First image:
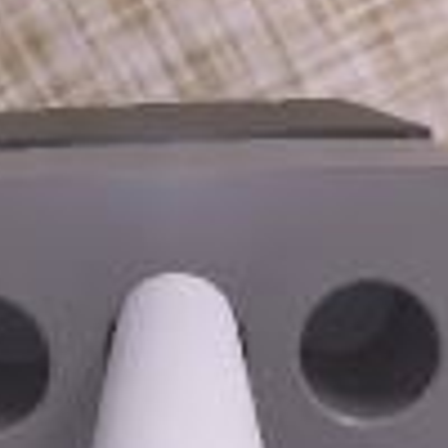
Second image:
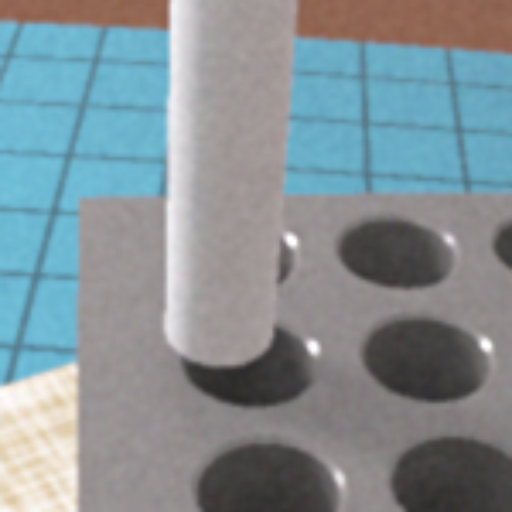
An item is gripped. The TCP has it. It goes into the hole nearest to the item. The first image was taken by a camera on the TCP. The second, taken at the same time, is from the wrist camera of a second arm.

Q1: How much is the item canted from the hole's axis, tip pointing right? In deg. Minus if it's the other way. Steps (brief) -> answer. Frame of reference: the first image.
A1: Tip at (176,330)
50 mm back along its center line: (177,433)
If it were straight, that would be at (177,433)
The difference has a component of 0.0 px right
At about 10.16 px/mm, that's 0.0 / 10.16 = 0.0 mm
Its rear end leans asin(0.0 / 50) = 0° that way
Answer: 0
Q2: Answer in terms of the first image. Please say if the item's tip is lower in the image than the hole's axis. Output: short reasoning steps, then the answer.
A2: Tip at (176,330), hole at (174,358)
Gap along the axis ≈ 4.5 mm
Pushed straight in, it lands at (176,323)
Its miss has a component of 35.3 px toward the top of the picture
Scale that way ≈ 7.12 px/mm
Offset = 35.3 / 7.12 = 5.0 mm
Answer: no
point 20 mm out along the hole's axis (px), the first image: (174,395)
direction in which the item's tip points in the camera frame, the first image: [0.00, -0.38, 0.93]
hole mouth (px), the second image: (251,359)
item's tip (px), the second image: (219,335)
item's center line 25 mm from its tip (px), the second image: (225,195)
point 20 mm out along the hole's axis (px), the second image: (258,252)
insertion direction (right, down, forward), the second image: [-0.03, 0.78, 0.62]
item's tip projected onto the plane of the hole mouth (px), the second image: (218,358)
